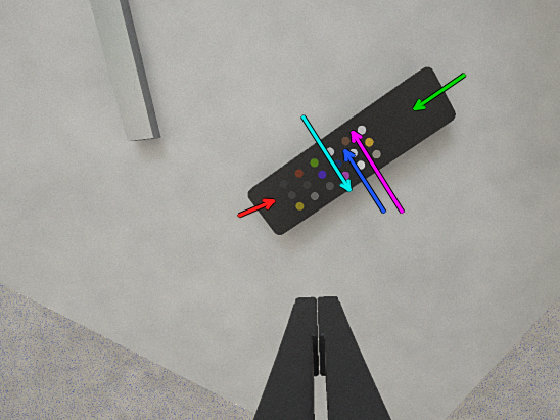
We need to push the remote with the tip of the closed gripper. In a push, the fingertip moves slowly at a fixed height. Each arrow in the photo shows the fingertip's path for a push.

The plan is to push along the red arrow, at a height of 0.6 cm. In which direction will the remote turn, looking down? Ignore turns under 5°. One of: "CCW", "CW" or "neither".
neither
